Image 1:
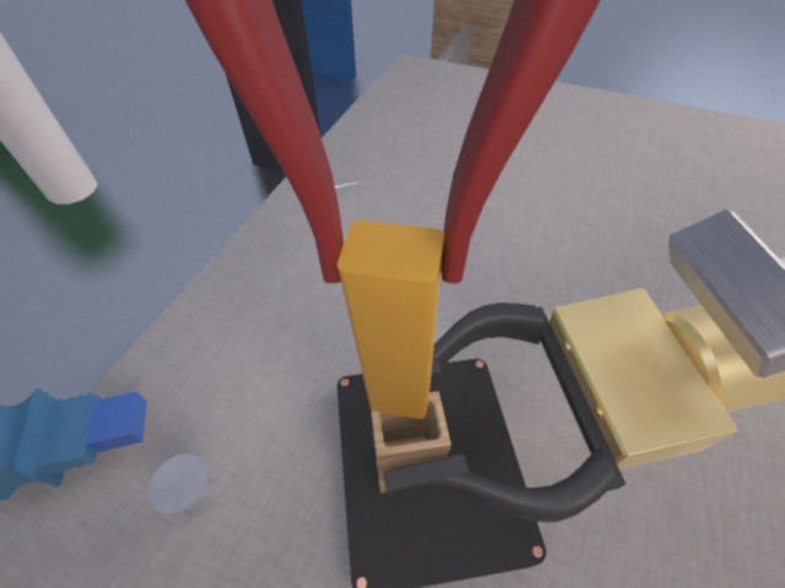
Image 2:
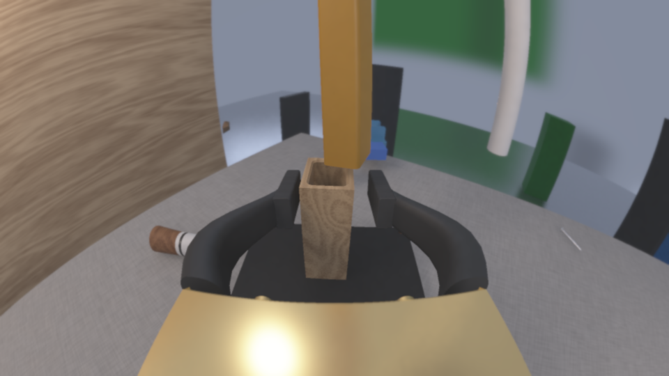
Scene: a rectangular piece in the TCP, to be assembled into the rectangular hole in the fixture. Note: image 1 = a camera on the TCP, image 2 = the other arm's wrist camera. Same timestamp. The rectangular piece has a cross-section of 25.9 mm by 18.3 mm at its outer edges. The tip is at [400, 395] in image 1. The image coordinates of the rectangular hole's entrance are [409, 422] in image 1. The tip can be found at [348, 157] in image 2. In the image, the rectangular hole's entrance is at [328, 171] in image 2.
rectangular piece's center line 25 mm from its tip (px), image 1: [399, 374]
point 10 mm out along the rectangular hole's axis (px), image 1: [410, 413]
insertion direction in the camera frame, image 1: [0.00, 0.62, 0.79]
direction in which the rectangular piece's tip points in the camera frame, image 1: [0.04, 0.57, 0.82]
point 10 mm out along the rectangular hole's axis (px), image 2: [328, 154]
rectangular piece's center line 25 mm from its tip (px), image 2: [348, 110]
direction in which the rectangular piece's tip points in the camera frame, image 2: [0.03, 0.87, 0.49]
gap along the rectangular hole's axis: 7.5 mm
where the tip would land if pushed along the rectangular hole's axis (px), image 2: [347, 170]
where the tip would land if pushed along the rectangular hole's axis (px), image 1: [400, 402]
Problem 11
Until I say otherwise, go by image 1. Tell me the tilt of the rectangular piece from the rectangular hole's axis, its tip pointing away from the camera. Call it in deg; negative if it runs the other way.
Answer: 4
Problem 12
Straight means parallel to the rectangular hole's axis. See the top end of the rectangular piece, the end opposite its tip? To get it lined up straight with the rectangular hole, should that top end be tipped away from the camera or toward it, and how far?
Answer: Away from the camera, 4 degrees.
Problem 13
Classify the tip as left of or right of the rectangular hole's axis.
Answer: left
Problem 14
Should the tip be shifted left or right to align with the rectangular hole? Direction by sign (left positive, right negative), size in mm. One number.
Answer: -4.9
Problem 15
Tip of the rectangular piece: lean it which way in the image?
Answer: Left
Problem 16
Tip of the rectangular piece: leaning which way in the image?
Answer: Right
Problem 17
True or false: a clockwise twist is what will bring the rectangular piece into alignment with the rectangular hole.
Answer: False
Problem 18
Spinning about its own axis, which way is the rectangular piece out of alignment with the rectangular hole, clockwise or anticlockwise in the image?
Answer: It's out clockwise.
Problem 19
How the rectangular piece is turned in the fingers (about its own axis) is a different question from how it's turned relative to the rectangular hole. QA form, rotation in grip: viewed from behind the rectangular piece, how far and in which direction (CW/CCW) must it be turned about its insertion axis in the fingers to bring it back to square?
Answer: 11° CCW
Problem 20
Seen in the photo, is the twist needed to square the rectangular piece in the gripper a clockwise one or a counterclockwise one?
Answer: It's a counterclockwise twist.
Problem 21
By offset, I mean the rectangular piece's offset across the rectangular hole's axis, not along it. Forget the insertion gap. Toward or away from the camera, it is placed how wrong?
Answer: Too far away from the camera
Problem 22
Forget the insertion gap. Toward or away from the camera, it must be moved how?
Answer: Toward the camera
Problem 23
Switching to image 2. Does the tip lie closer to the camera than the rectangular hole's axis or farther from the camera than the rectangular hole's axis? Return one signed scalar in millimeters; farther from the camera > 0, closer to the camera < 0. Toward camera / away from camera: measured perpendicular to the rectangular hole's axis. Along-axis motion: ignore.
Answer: 2.7
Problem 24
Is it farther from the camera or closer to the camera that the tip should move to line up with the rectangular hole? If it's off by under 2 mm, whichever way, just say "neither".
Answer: closer
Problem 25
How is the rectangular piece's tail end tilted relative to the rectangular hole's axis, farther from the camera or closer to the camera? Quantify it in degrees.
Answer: 3° farther
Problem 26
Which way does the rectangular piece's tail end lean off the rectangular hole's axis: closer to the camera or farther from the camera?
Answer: farther
